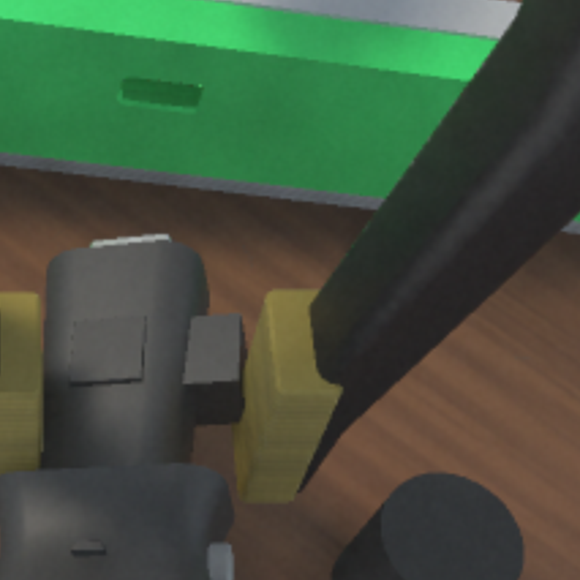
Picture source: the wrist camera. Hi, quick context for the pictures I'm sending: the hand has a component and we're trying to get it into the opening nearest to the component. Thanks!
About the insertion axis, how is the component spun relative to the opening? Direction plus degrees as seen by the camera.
CCW 22°
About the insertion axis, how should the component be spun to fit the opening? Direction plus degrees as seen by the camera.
CW 22°
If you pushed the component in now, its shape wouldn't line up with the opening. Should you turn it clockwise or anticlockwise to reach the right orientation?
Turn it clockwise.
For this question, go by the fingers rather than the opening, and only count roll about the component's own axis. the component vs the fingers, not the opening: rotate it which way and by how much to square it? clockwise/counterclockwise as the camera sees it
clockwise, 16°
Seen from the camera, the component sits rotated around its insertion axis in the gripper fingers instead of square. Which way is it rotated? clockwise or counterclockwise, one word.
counterclockwise
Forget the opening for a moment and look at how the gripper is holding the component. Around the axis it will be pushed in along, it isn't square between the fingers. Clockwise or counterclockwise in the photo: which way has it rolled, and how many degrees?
counterclockwise, 16 degrees
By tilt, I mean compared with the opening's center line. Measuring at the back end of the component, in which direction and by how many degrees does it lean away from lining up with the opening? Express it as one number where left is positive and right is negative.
+4°
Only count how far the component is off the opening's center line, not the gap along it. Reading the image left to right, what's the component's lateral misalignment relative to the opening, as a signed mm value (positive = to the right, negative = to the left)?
-4.8 mm
